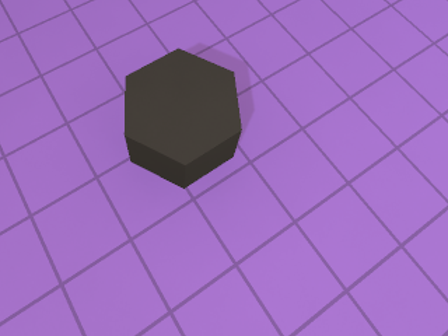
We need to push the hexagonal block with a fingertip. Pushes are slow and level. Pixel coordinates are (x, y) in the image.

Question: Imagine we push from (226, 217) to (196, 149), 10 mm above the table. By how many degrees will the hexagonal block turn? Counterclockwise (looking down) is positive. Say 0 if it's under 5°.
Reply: 0
